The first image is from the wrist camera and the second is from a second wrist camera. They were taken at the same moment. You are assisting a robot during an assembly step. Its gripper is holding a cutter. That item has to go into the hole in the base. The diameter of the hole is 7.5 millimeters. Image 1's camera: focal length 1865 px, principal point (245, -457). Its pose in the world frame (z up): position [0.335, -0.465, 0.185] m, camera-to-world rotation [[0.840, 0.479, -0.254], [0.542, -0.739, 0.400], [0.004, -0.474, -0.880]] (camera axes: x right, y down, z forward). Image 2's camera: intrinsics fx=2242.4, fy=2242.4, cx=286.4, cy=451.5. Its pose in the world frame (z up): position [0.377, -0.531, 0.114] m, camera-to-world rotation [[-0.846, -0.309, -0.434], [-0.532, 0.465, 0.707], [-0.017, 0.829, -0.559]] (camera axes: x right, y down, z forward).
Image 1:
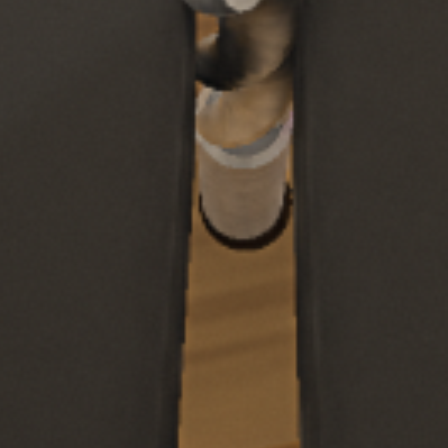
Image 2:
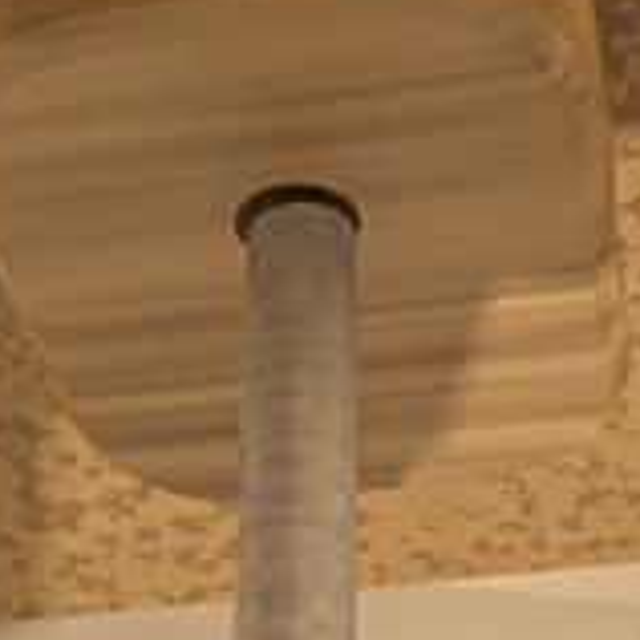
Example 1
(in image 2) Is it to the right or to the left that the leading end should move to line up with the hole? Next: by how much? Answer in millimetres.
0.3 mm left
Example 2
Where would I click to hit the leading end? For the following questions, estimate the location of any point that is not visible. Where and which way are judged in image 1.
(242, 197)
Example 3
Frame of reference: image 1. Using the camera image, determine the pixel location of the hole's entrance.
(245, 202)
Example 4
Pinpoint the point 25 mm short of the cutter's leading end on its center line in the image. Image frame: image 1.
(243, 136)
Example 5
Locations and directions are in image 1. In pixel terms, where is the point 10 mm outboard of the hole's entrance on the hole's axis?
(246, 180)
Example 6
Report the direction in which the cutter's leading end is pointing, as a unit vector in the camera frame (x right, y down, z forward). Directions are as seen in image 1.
[0.00, 0.47, 0.88]
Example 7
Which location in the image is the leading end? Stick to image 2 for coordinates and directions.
(301, 230)
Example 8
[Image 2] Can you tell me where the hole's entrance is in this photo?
(297, 224)
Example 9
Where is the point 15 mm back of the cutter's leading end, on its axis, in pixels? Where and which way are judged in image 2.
(298, 440)
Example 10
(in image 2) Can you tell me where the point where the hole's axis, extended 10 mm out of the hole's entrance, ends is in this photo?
(295, 361)
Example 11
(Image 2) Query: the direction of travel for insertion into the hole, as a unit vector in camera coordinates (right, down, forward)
[0.02, -0.83, 0.56]
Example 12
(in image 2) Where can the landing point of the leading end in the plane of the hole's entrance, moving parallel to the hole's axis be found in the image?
(302, 228)
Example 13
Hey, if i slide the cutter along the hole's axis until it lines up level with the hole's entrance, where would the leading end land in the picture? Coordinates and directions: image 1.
(242, 197)
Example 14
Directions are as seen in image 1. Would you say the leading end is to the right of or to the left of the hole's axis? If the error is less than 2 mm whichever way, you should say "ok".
ok
